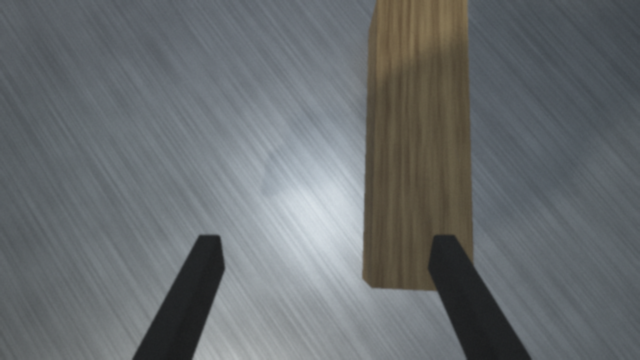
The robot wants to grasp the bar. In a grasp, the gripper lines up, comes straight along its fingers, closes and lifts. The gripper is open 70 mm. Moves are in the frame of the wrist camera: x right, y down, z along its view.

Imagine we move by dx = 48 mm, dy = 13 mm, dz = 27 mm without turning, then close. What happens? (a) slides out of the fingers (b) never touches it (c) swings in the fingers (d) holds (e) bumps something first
d

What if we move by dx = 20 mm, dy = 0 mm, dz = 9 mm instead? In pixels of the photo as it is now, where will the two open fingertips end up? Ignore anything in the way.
(286, 247) and (477, 247)

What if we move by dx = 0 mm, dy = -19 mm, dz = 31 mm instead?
(243, 192) and (406, 192)

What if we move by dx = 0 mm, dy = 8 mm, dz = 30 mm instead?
(243, 256) and (407, 256)

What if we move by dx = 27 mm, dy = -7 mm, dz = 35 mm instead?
(306, 220) and (464, 220)

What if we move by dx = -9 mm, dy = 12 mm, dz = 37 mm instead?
(227, 261) and (384, 260)

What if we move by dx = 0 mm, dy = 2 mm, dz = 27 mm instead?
(241, 243) and (409, 243)
